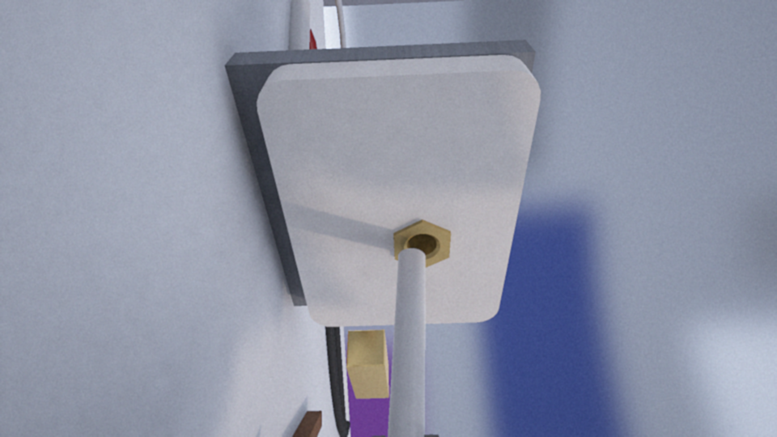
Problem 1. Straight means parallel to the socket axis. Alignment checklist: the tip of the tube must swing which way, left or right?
left
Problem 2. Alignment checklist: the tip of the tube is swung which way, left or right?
right
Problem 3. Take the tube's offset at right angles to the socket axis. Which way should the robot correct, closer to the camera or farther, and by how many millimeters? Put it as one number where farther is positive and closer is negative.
-0.9 mm
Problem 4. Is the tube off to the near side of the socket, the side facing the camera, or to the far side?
far
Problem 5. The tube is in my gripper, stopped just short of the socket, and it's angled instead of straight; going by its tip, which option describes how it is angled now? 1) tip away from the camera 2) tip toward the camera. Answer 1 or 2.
2
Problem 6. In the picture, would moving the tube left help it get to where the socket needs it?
No
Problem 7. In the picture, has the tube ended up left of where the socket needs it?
Yes
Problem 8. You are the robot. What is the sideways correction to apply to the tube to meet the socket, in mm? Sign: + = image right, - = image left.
+4.3 mm
